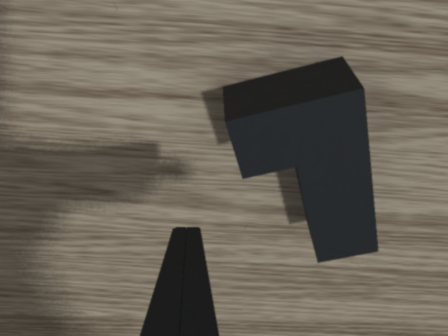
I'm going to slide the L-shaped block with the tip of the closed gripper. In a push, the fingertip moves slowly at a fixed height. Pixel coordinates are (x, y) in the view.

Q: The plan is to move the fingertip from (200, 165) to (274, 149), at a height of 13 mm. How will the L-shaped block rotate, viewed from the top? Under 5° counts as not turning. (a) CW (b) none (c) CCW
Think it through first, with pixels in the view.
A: In the view, it goes mostly right.
The center of mass is at (315, 159).
The push's line passes above the center of mass.
Pushing right, above the center of mass, turns it clockwise.
Answer: a
